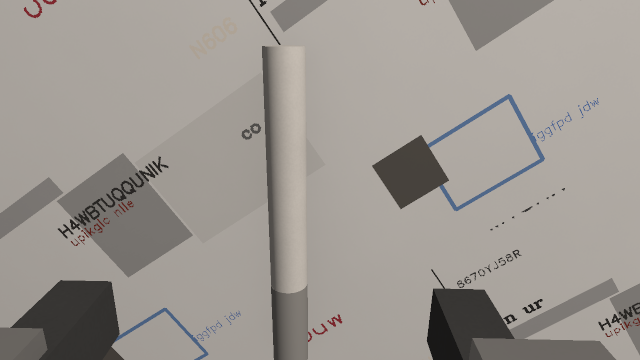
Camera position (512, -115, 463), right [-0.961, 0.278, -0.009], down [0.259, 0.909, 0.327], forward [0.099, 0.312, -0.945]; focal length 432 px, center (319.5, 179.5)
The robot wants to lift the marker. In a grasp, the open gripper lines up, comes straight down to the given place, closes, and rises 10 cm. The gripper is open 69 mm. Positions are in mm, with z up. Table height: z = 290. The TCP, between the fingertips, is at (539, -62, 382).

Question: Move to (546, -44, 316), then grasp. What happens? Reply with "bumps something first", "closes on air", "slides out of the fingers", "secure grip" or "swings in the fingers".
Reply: closes on air

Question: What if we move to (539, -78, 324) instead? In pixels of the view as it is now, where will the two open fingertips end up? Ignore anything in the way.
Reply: (176, 163) and (379, 167)

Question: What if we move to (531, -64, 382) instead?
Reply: (146, 291) and (462, 298)
